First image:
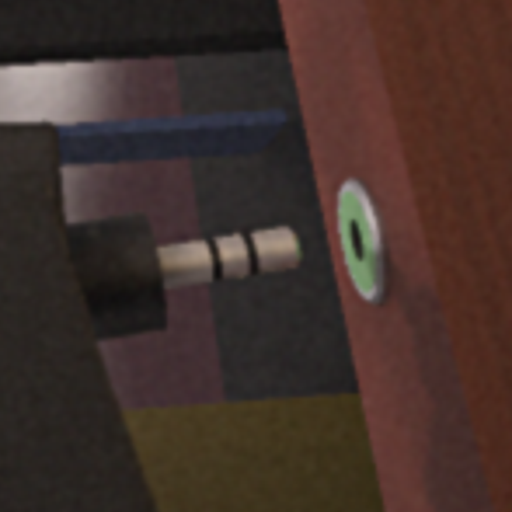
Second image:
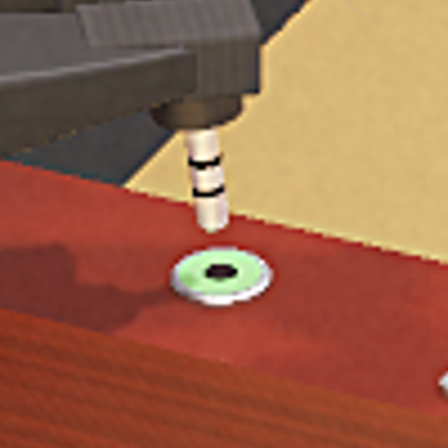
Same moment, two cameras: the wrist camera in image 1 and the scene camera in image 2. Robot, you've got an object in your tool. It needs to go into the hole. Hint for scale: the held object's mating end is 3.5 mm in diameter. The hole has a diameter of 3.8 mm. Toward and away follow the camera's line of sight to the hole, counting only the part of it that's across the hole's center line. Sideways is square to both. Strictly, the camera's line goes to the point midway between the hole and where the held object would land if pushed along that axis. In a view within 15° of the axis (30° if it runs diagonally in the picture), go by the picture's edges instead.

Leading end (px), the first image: (296, 246)
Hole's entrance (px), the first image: (357, 240)
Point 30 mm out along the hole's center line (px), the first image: (47, 261)
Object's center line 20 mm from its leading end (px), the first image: (91, 279)
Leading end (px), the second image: (214, 224)
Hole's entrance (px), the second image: (220, 272)
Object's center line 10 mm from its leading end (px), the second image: (202, 142)
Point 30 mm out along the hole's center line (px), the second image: (208, 27)
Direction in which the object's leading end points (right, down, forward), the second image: [0.14, 0.94, 0.32]
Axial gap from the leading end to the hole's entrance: 0.0061 m
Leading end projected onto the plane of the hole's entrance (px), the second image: (216, 274)
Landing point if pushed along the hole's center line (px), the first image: (358, 242)
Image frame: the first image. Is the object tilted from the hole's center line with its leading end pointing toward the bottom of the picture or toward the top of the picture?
Up
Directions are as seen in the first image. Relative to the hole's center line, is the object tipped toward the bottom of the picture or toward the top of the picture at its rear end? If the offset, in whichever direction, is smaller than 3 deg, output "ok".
Down
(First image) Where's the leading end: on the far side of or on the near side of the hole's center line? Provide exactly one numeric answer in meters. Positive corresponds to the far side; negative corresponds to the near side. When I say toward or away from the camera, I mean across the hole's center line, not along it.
-0.0005
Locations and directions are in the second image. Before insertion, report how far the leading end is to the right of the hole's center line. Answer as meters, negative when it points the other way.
-0.0004
